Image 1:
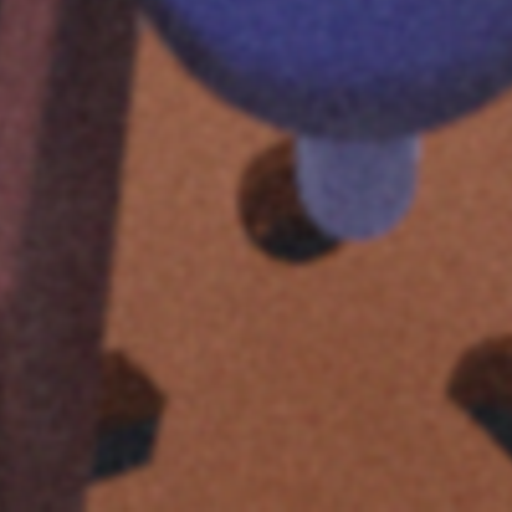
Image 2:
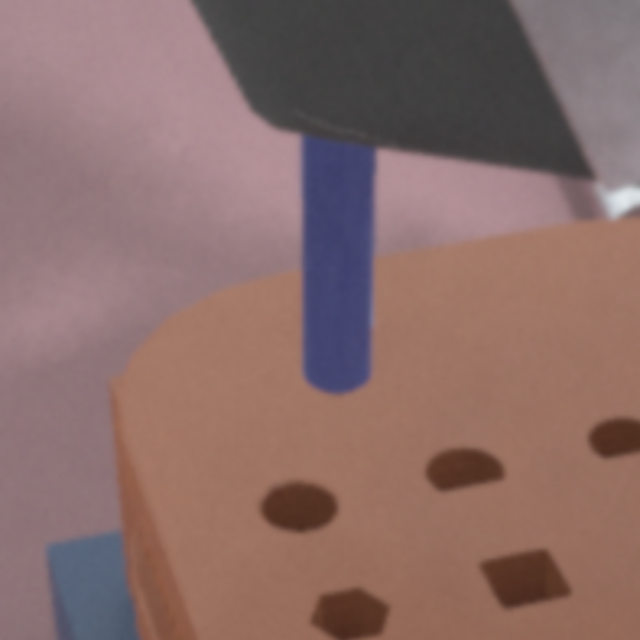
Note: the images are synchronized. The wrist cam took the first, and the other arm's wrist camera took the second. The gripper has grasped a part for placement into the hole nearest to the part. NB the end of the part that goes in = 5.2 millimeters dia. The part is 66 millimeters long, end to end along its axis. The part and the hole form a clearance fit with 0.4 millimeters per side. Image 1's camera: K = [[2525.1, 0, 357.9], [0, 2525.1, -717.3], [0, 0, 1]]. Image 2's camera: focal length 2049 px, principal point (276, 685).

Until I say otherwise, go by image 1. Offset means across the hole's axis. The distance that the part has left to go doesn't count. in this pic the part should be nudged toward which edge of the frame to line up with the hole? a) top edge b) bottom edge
a
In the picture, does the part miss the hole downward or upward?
It misses downward in the picture.
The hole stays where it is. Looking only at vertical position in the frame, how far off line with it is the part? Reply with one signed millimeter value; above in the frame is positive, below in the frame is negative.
-1.6 mm
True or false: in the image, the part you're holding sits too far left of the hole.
False
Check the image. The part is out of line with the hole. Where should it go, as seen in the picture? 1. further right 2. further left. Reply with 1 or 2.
2
